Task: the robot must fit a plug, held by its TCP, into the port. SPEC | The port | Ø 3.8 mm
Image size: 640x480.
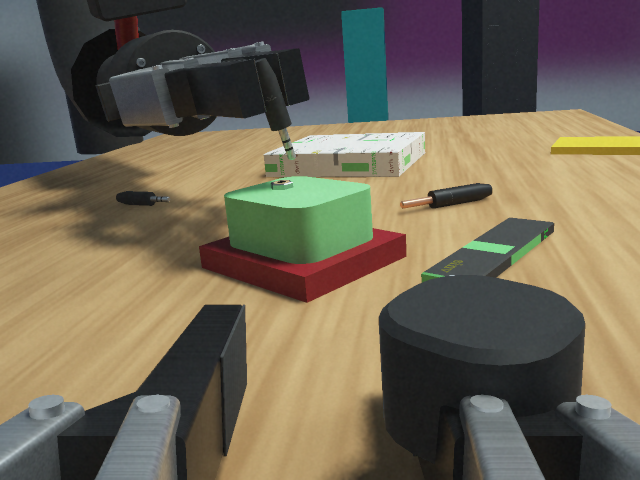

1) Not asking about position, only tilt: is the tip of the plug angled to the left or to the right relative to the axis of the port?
Right

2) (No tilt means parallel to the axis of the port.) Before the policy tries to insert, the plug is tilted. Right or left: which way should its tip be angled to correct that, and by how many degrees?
Left, 13 degrees

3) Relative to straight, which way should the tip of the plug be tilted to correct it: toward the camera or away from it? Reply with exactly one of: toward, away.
toward
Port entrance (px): x=281, y=182
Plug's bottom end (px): x=292, y=158
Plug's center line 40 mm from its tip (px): x=259, y=62
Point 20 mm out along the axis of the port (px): x=276, y=133
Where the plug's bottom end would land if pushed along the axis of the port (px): x=294, y=180
